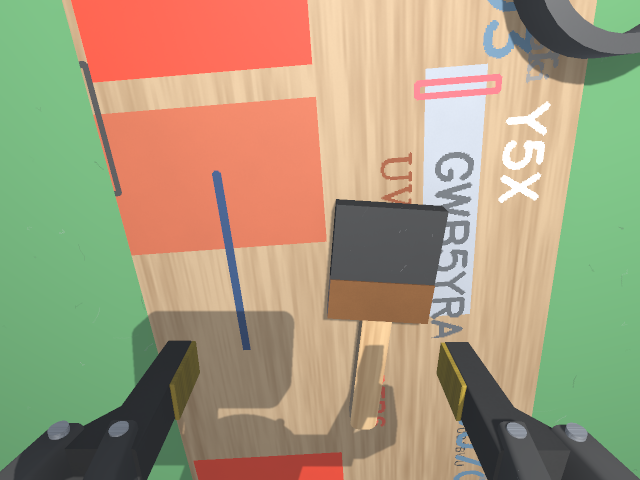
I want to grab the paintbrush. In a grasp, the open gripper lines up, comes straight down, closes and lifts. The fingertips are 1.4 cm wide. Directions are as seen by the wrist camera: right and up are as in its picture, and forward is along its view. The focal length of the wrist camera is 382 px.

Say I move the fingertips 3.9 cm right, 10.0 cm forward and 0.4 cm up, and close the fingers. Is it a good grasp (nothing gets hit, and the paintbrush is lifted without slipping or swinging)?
Yes

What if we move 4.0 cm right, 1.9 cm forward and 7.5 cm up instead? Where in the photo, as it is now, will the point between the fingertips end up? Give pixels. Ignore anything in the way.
(415, 159)

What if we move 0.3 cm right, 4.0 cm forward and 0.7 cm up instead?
(324, 316)
